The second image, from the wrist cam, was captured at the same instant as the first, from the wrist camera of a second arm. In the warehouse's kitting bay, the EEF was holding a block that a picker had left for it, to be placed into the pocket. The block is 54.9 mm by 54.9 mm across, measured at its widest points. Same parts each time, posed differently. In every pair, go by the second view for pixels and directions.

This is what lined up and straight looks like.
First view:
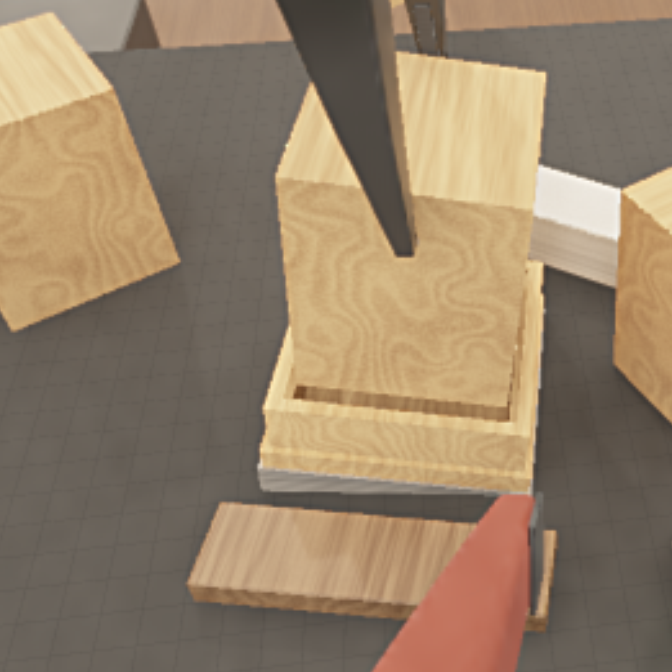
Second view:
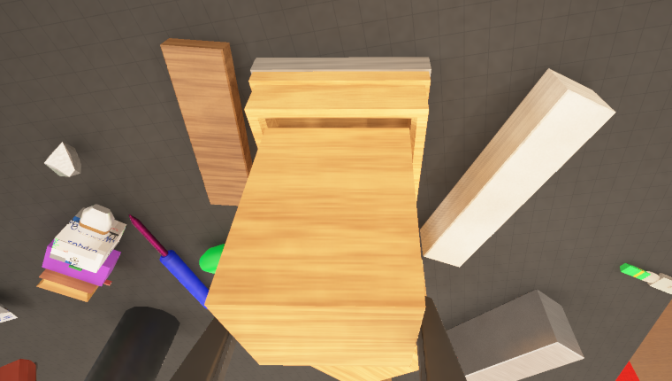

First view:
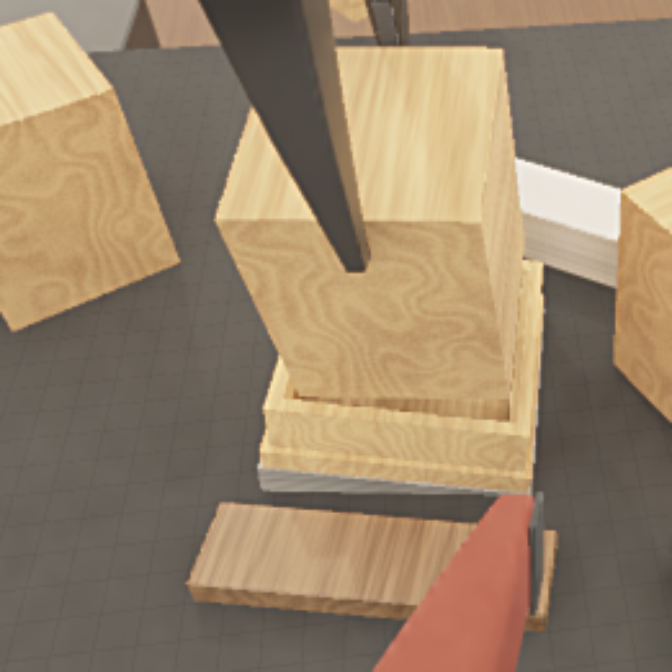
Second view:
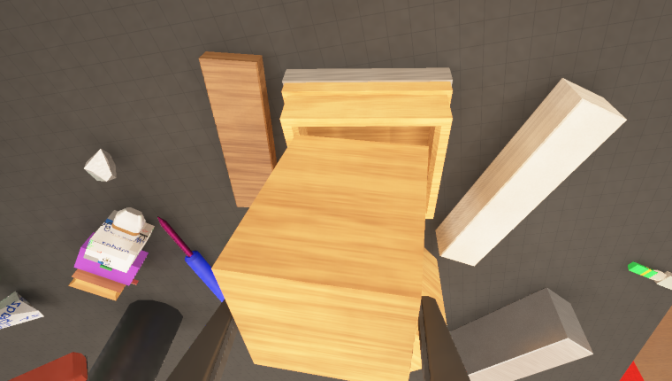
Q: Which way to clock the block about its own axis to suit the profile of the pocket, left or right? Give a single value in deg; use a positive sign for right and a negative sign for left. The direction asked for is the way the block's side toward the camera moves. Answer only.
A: 0
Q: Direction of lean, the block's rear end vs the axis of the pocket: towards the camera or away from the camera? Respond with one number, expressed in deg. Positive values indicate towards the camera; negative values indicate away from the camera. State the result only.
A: 9
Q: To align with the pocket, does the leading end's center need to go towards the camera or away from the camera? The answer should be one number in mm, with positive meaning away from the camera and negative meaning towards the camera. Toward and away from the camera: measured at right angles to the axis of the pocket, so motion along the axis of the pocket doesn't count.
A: -0.8
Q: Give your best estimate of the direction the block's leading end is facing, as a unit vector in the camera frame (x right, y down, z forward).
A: [0.16, -0.60, 0.79]
